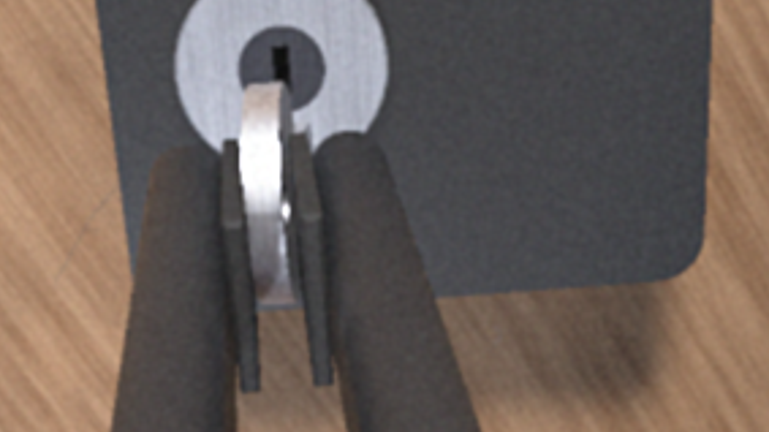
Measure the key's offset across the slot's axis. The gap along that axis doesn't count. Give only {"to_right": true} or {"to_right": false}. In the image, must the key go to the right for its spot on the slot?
{"to_right": false}
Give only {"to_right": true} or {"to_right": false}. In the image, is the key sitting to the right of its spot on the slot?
{"to_right": true}
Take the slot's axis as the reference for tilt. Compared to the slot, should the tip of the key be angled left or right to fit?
Left.
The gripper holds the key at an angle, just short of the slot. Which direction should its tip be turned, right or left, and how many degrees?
Left, 5 degrees
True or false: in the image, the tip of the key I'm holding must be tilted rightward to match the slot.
False
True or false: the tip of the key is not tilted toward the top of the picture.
True
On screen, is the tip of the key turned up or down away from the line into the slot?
down
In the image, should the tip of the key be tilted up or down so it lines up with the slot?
up
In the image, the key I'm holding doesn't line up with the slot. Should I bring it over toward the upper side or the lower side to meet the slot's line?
upper
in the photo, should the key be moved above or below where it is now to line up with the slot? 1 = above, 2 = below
1
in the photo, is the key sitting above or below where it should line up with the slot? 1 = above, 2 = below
2
